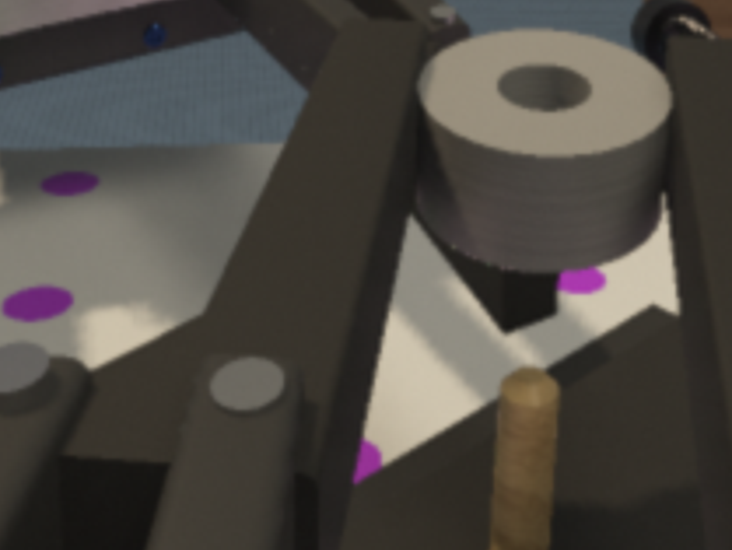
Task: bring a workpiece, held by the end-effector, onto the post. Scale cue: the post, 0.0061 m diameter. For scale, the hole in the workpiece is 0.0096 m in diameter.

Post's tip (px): [530, 374]
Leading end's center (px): [539, 196]
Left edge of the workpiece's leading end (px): [417, 188]
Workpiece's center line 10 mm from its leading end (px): [543, 108]
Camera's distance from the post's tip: 14.9 cm
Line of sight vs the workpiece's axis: 57°
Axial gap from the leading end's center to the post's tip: 17.8 mm
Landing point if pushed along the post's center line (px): [529, 362]
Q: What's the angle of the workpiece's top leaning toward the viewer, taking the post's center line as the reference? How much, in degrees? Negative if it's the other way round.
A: 9
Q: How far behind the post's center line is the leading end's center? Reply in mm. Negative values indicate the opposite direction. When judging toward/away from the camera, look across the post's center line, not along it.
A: 2.1
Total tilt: 9°
